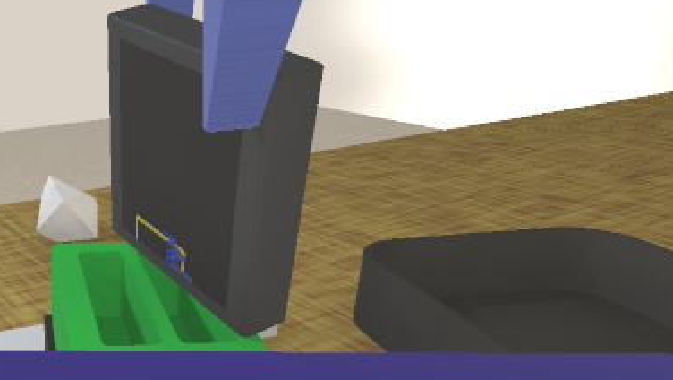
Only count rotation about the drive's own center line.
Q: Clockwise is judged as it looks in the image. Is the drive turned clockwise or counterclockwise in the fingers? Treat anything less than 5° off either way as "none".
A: Counterclockwise

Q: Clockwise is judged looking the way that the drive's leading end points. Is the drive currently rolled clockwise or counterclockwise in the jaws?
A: Counterclockwise

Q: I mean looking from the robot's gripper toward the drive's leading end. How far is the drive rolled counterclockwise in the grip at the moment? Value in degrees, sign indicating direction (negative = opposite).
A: 24

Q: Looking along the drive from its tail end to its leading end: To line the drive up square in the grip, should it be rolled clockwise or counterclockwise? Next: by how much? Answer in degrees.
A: Clockwise, 24°
